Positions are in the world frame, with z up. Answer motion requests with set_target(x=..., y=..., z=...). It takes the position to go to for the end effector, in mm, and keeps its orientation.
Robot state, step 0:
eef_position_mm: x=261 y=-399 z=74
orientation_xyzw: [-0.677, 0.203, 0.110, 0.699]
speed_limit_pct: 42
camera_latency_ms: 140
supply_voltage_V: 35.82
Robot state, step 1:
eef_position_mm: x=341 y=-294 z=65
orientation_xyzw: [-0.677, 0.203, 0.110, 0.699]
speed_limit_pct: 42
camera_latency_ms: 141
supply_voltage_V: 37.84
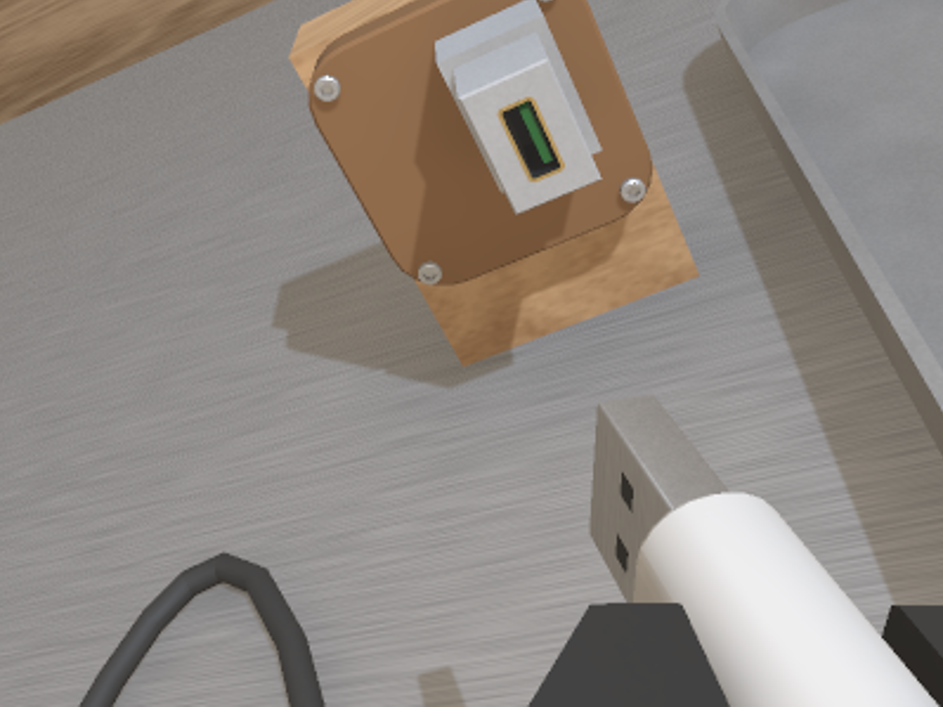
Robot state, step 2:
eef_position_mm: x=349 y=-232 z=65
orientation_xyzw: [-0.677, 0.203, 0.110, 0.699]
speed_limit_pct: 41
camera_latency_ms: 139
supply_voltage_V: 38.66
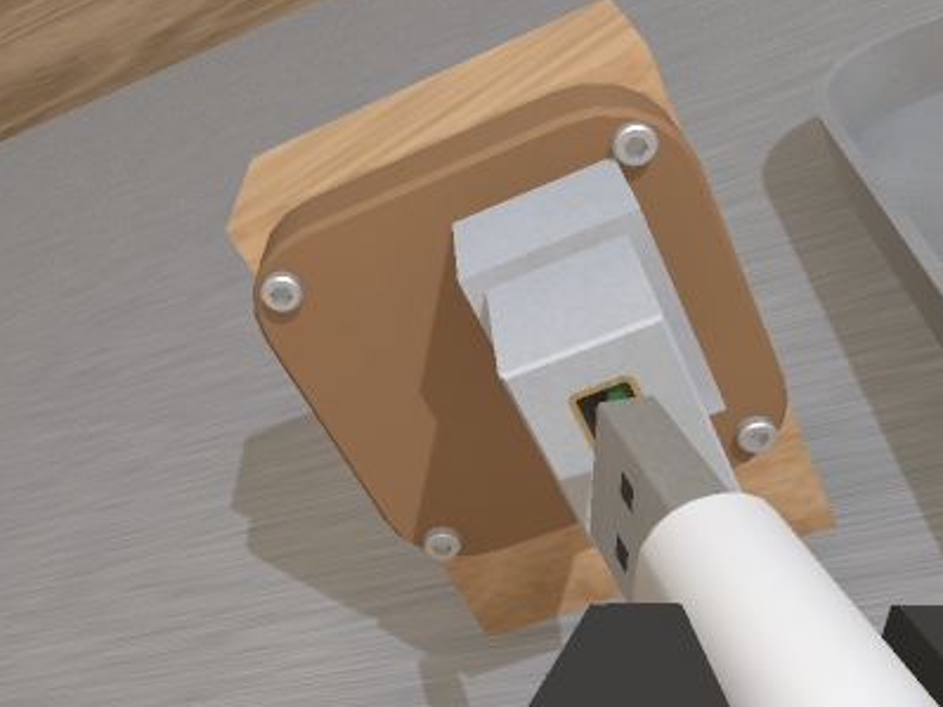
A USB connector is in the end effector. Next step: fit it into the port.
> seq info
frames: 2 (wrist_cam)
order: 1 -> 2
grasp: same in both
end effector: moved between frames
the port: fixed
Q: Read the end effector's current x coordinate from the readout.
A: 349
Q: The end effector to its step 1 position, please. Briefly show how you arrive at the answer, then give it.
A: Now at x=349 y=-232 z=65
Move by x=-8 y=-62 z=0
x: 349 - 8 = 341
y: -232 - 62 = -294
z: 65 + 0 = 65
Answer: set_target(x=341, y=-294, z=65)
